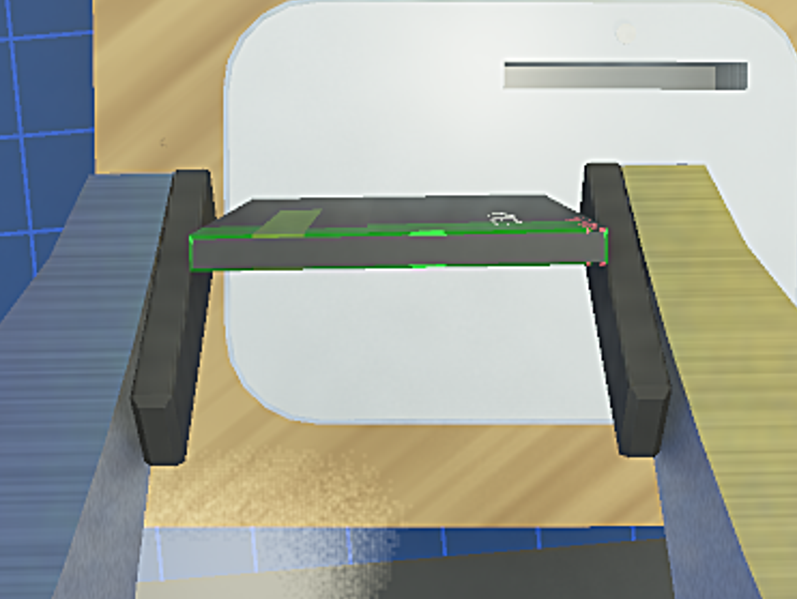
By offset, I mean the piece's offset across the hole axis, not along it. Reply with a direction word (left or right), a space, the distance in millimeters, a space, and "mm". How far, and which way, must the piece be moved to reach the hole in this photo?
right 23.0 mm
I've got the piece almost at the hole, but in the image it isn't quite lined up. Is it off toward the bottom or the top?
bottom
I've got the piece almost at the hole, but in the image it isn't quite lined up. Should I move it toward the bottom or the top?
top
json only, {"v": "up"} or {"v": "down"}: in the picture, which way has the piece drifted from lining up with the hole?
{"v": "down"}
